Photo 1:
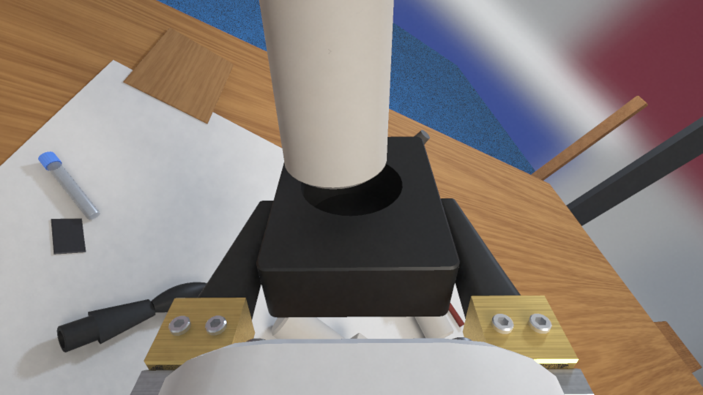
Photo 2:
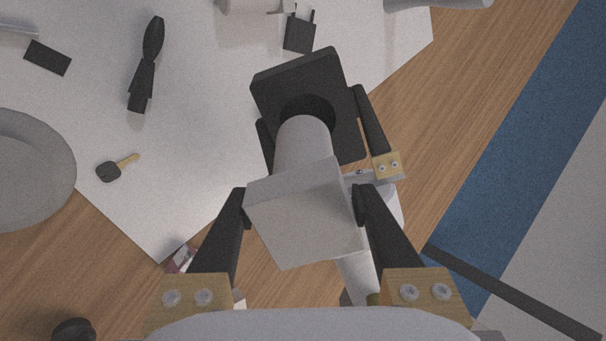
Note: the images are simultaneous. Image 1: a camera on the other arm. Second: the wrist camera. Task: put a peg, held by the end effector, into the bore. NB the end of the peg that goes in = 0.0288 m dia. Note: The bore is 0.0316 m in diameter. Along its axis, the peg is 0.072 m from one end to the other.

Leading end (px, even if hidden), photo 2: [303, 138]
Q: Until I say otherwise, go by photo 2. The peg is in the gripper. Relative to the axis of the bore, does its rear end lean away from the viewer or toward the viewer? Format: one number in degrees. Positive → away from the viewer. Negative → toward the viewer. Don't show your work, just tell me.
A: 0
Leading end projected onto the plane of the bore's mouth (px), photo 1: [337, 191]
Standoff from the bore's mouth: 10.2 mm
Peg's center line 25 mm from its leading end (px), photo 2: [304, 161]
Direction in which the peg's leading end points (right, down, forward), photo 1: [0.02, 0.79, 0.62]
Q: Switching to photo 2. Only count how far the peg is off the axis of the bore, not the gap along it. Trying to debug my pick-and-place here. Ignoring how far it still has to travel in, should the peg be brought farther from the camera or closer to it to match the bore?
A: Closer
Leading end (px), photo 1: [335, 163]
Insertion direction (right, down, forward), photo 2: [-0.01, -0.53, 0.85]
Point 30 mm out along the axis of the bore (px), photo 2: [309, 146]
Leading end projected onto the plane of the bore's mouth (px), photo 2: [303, 130]
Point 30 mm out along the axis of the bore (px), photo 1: [349, 89]
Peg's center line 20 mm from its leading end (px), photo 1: [332, 96]
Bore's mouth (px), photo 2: [307, 121]
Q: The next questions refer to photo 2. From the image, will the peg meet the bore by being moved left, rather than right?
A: No
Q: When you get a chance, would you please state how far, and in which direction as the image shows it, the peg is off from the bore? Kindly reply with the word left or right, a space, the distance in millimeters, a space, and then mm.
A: left 2.8 mm
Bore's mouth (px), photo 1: [351, 183]
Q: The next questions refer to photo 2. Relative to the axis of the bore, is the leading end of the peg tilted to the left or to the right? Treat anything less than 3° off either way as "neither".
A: neither
